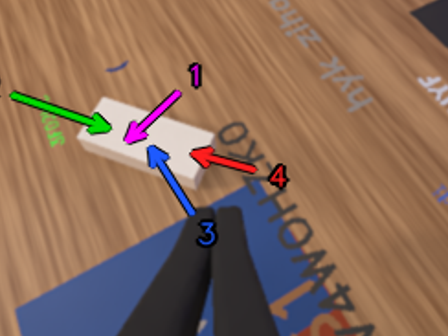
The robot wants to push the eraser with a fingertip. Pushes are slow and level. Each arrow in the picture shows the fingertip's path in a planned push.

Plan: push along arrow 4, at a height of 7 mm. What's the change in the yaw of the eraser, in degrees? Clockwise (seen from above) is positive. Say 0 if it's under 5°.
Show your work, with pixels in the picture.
The push goes from [253, 169] to [194, 153].
In the picture, it goes mostly left.
The center of mass is at [148, 142].
The push's line passes through the center of mass.
Pushing left, through the center of mass, slides it with almost no turn.
Answer: 0
